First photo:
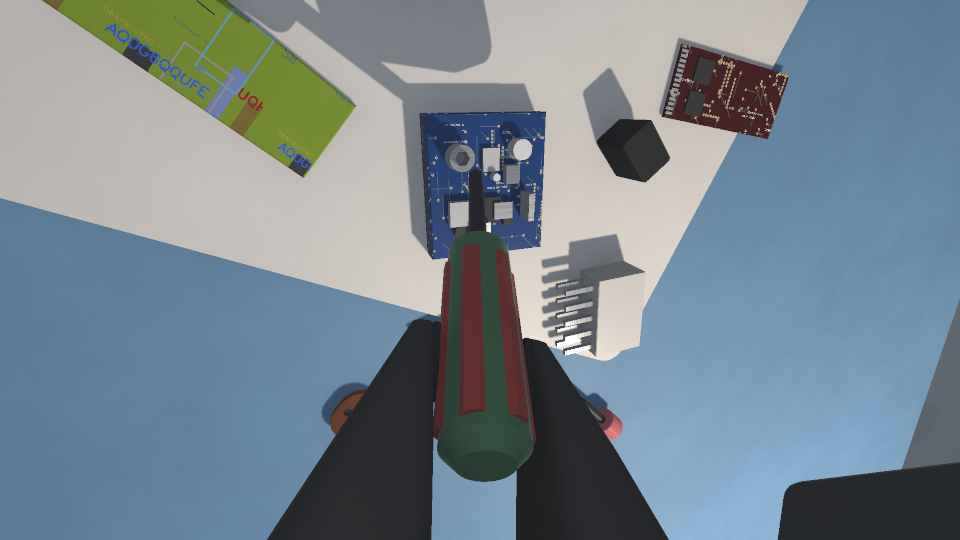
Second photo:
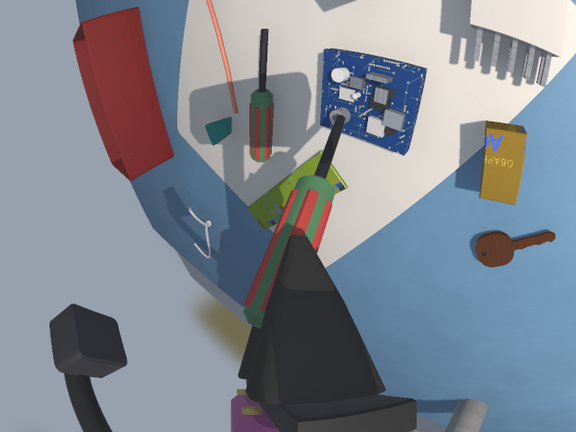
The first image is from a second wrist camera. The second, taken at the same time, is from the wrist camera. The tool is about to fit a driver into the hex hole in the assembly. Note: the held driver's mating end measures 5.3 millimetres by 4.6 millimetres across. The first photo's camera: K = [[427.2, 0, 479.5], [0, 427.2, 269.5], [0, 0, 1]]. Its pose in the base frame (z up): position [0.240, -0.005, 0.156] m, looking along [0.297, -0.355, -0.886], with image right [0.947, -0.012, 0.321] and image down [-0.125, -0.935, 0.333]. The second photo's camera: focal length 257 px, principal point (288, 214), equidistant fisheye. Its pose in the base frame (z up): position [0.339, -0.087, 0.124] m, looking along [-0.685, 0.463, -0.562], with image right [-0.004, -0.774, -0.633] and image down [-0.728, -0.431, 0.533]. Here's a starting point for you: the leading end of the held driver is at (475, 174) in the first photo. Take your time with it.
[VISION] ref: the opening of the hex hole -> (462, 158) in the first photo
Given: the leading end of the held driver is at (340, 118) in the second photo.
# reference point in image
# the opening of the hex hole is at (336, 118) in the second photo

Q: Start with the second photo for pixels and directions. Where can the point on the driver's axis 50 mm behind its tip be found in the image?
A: (315, 190)

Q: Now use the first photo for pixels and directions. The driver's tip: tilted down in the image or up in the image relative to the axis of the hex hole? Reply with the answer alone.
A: Up

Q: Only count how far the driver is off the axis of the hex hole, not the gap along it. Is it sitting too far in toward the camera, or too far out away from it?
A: Too far out away from it

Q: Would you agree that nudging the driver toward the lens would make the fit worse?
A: No

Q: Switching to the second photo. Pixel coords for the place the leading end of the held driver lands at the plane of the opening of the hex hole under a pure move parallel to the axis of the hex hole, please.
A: (345, 115)

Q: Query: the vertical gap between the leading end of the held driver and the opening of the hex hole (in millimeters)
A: 5 mm

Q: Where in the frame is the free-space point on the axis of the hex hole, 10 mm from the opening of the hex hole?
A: (327, 123)

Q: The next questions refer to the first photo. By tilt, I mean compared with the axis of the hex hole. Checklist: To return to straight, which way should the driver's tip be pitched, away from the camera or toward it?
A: The tip should be pitched 9° toward the camera.

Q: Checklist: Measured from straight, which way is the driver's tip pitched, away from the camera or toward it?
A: The tip is pitched 9° away from the camera.

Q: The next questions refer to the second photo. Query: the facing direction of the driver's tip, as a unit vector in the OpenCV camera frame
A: [0.34, -0.82, 0.46]

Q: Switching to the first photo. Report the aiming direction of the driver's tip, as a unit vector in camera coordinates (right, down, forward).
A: [-0.02, -0.62, 0.78]

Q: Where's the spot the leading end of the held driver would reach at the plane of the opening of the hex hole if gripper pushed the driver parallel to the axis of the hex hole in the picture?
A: (471, 172)

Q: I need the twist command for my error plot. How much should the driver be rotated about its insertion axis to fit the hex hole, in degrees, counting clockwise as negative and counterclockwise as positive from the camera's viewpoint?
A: 20°

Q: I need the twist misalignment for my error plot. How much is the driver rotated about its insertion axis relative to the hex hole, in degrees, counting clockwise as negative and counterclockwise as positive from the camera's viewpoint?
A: -20°

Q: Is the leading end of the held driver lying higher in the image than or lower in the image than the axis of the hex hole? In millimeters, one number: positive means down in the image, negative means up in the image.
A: 4

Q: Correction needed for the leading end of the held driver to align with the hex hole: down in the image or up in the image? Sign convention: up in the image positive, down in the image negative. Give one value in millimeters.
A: 4

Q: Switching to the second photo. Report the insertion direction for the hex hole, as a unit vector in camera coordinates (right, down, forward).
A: [0.63, -0.53, 0.56]
